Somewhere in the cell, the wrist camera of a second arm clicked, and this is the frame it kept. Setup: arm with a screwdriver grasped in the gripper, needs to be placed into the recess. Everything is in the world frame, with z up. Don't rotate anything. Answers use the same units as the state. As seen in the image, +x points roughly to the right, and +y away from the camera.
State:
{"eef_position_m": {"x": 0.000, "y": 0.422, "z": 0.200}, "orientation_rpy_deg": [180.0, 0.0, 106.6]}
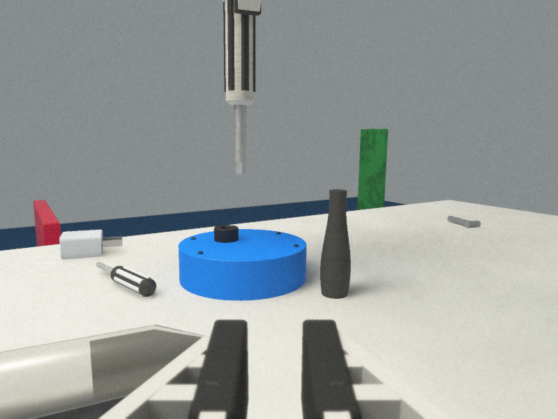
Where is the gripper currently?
{"x": 0.000, "y": 0.422, "z": 0.200}
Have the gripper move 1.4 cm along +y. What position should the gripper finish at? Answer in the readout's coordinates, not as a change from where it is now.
{"x": 0.000, "y": 0.436, "z": 0.200}
